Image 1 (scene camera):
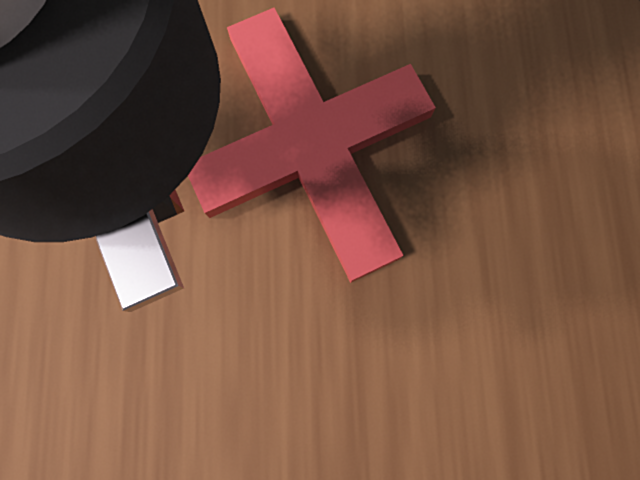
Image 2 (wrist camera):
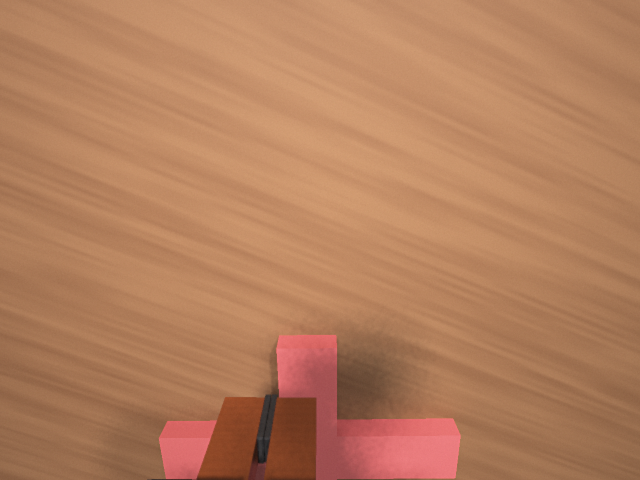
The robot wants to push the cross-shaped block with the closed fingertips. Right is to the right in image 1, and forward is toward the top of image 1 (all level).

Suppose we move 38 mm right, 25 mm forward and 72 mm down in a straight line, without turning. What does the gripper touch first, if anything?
The cross-shaped block
